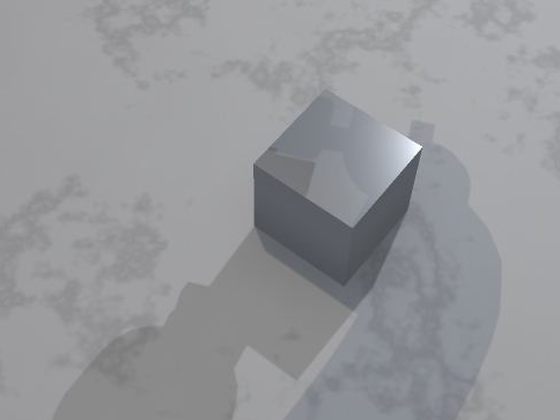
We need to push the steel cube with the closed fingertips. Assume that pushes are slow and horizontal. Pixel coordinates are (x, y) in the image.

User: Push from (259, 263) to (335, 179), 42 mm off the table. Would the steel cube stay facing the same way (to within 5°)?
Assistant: Yes.
